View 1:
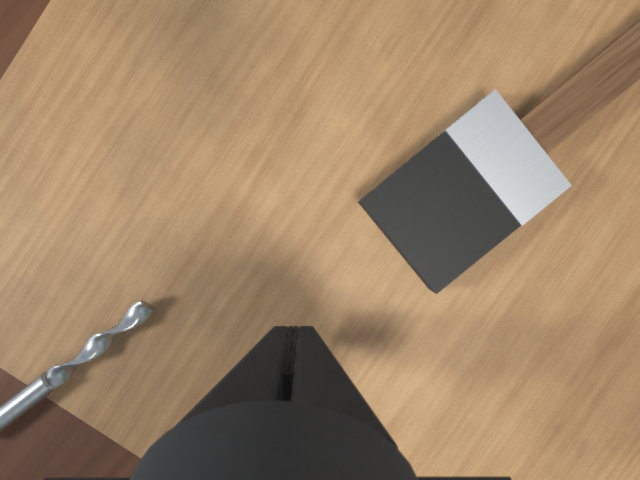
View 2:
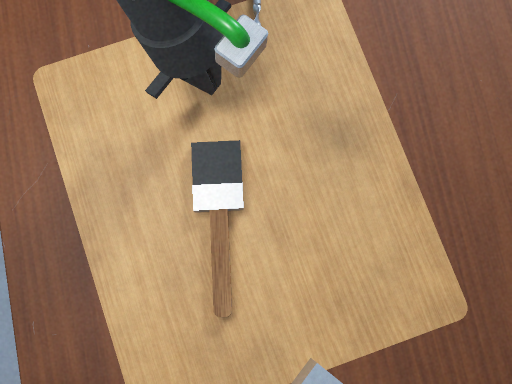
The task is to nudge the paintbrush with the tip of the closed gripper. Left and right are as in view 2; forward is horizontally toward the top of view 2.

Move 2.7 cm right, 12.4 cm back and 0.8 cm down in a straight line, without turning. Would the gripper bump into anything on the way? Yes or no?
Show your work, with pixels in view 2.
Path of the gripper's tip: [211, 86] to [237, 206]
Height above the table: 1.6 cm to 0.9 cm
After 5.6 cm, a finger hits the paintbrush at [216, 141].
Answer: Yes
